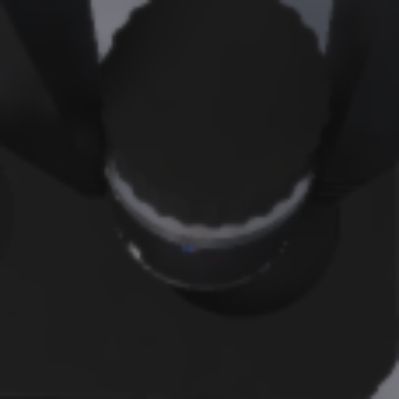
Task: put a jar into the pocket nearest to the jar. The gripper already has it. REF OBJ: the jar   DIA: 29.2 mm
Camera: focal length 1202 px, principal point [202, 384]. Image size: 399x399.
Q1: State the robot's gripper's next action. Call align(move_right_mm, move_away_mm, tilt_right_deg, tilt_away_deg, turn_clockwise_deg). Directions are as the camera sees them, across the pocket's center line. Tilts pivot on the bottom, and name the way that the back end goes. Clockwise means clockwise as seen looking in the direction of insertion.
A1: align(6.3, 1.6, -1, 3, 0)
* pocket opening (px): [241, 221]
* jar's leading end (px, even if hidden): [204, 202]
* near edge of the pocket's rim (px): [233, 316]
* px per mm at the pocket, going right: 5.9
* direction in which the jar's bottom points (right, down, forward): [-0.02, 0.12, 0.99]
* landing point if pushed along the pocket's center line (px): [204, 227]
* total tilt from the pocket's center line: 3°
